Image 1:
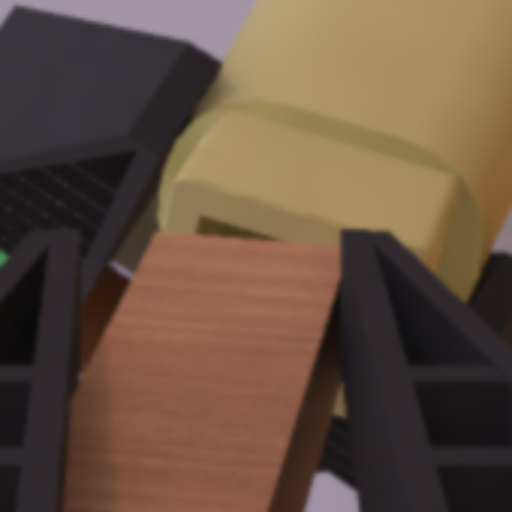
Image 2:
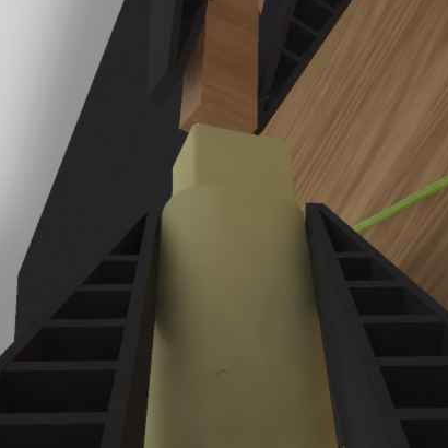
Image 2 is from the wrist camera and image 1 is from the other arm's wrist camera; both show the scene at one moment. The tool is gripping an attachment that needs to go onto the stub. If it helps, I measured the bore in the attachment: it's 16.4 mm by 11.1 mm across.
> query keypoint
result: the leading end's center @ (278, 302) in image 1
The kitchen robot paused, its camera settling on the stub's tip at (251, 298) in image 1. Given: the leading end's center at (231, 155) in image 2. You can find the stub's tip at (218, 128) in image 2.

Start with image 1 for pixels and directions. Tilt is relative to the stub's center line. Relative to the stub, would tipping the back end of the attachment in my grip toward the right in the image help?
No
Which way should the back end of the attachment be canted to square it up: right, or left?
It should be canted left.
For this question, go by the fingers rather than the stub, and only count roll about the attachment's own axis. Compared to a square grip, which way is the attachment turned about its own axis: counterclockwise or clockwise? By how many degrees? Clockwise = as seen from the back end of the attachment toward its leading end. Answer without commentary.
Clockwise, 18°
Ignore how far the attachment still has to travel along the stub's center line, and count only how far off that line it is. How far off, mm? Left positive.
-2 mm
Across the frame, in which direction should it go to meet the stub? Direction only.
left
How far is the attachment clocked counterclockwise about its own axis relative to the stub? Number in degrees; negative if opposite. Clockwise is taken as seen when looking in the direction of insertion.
12
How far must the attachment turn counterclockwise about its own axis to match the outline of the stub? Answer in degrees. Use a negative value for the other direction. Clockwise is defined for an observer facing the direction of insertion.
-12
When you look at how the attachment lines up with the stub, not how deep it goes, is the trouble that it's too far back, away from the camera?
Yes
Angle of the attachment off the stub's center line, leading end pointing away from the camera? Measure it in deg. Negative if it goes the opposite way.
2
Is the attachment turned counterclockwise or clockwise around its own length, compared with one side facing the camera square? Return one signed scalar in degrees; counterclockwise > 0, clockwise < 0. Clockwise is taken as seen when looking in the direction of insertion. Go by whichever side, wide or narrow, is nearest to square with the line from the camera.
-12
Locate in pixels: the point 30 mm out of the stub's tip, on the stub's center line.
(303, 162)
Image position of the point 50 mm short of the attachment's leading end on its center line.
(382, 104)
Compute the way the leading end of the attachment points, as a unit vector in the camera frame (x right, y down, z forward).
[-0.26, 0.30, -0.92]
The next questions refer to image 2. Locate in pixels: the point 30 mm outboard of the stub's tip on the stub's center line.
(212, 233)
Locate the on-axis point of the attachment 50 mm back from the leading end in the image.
(237, 367)
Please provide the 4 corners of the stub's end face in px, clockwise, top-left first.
(200, 103), (257, 128), (234, 152), (179, 128)
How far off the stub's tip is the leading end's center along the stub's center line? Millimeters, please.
12 mm
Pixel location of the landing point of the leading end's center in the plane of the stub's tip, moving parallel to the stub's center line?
(232, 114)
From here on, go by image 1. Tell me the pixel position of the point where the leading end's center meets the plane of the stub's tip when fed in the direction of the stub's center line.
(255, 365)
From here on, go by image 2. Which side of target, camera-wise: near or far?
Near.
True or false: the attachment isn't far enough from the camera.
True
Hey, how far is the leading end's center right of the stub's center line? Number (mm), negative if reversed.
3
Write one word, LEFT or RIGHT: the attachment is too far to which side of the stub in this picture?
RIGHT
